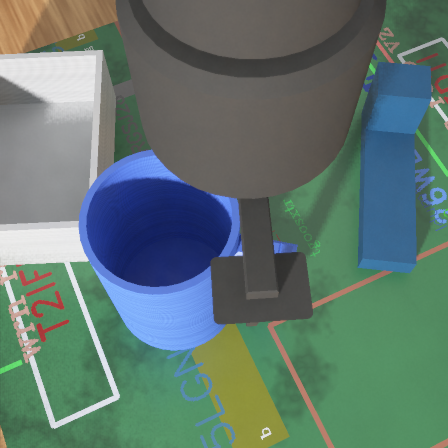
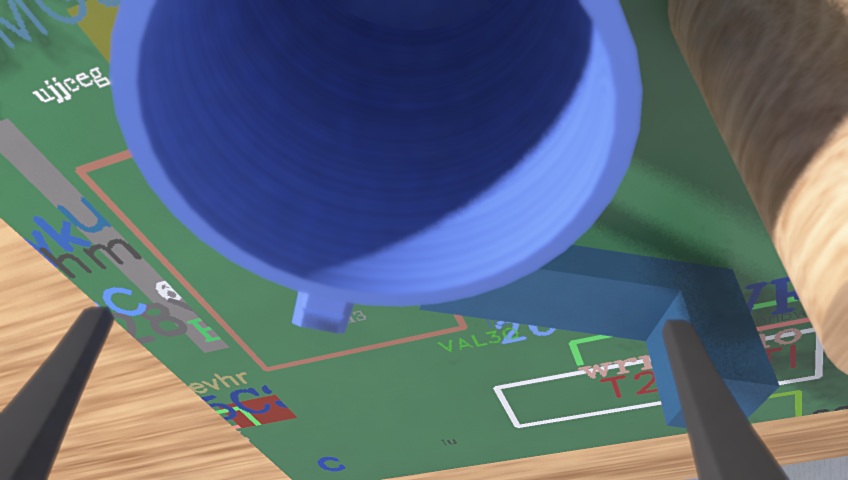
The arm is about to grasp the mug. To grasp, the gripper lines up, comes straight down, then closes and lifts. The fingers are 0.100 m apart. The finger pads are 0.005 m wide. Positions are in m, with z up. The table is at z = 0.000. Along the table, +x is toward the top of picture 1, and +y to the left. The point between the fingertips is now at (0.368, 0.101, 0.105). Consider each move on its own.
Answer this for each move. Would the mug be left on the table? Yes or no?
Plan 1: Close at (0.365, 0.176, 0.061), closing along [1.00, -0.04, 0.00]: Yes
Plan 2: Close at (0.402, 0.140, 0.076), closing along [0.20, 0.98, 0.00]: Yes
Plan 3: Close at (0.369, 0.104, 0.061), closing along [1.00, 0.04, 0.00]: No
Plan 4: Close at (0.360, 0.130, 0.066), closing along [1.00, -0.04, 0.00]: No
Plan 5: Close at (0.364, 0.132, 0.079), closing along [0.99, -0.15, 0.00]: No
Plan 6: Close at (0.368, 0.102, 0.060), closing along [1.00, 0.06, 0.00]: No
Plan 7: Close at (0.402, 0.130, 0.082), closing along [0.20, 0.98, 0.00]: Yes
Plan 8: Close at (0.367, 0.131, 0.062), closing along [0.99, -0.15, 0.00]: No
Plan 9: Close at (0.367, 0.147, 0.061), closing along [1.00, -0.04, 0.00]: No
